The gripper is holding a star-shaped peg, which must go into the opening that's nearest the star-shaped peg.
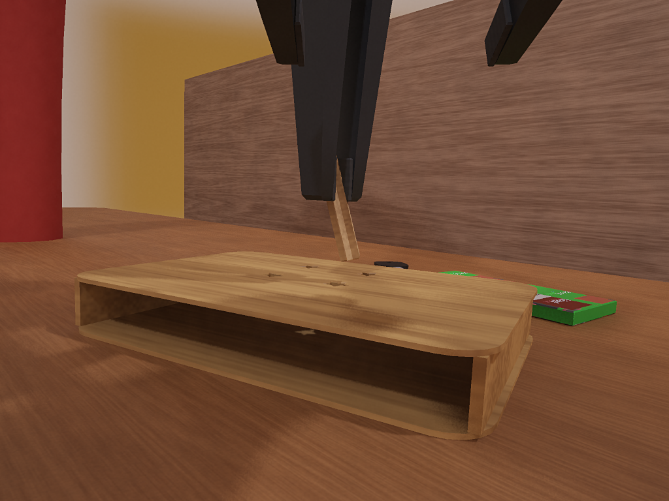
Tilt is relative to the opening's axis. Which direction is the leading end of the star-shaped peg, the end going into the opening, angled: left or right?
right
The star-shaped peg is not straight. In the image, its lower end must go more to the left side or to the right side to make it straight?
left
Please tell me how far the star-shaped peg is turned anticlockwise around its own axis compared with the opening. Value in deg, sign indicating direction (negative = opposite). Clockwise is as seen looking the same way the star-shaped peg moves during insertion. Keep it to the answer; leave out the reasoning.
-12
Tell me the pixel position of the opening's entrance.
[336, 283]
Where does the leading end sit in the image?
[351, 259]
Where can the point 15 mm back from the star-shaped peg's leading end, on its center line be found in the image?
[342, 220]
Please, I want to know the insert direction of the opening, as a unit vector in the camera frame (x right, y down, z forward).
[-0.04, 0.99, 0.12]
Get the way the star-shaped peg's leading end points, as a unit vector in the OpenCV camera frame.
[0.23, 0.97, 0.10]
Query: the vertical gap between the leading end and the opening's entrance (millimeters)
9.0
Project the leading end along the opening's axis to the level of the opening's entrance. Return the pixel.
[350, 283]
